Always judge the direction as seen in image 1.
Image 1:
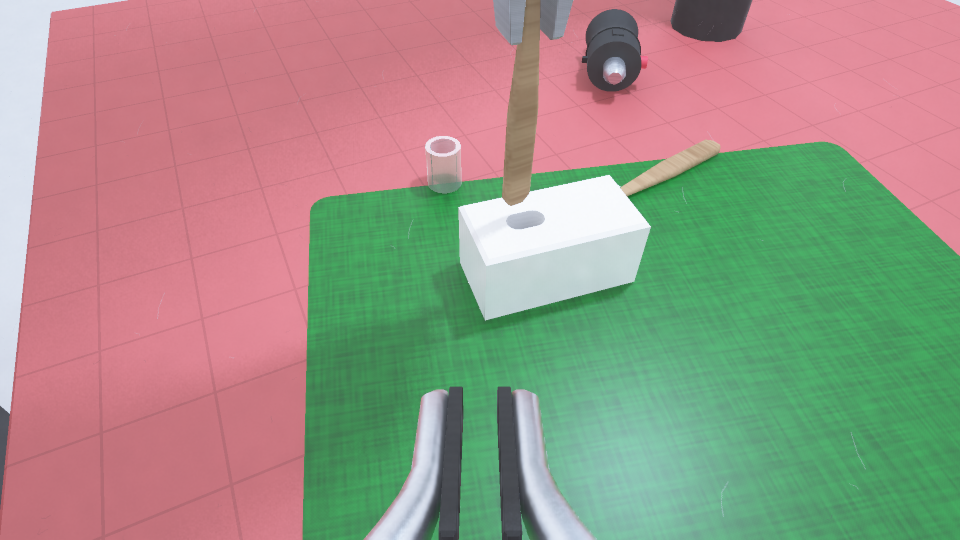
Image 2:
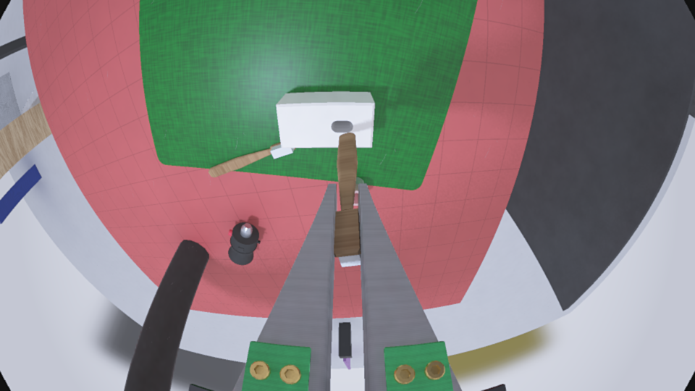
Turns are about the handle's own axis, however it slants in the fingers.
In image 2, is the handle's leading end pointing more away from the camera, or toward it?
away
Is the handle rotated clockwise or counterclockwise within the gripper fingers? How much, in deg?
11 degrees counterclockwise
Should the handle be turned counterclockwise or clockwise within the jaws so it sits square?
clockwise
